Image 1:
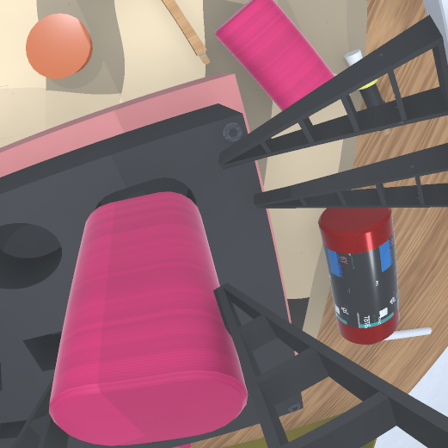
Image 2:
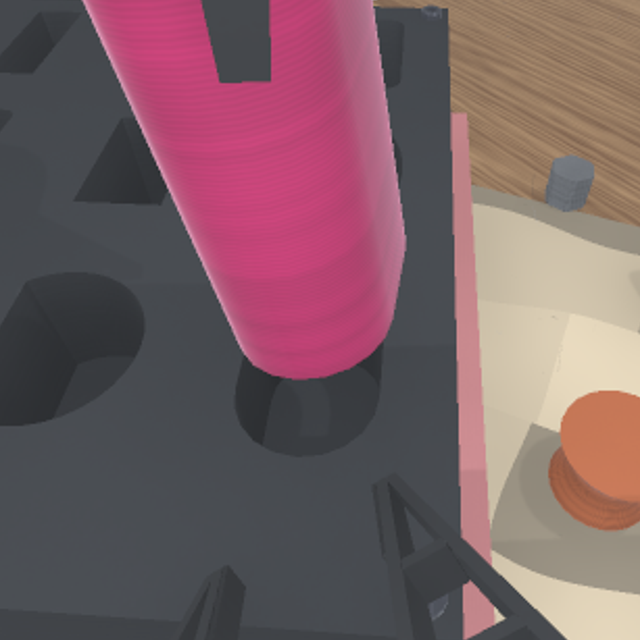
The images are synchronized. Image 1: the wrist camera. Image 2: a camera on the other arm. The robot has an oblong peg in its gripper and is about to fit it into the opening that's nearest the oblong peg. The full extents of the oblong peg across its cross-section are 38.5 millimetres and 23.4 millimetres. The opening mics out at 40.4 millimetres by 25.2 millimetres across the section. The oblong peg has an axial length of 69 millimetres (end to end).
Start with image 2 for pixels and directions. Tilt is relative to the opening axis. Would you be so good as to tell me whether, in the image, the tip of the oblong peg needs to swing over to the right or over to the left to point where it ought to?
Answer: It needs to swing 7.5° over to the left.

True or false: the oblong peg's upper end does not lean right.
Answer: true

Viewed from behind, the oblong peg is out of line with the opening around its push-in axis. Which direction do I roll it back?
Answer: Counterclockwise

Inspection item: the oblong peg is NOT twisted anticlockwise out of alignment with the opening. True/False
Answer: True

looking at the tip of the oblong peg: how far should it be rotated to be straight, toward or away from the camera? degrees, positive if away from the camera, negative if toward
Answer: +4.7°

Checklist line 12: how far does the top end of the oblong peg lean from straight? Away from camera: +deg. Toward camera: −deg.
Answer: 4.7°

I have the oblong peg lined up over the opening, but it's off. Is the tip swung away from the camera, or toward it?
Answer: Toward the camera.

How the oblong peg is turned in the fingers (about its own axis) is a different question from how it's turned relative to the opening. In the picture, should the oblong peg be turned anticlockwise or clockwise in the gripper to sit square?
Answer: anticlockwise

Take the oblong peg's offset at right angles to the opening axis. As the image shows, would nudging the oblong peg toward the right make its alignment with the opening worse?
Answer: Yes

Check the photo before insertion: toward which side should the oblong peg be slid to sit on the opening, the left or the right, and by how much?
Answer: The left, 3.6 mm

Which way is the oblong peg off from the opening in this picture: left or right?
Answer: right

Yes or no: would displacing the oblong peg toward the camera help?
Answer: No

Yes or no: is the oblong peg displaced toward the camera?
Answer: Yes
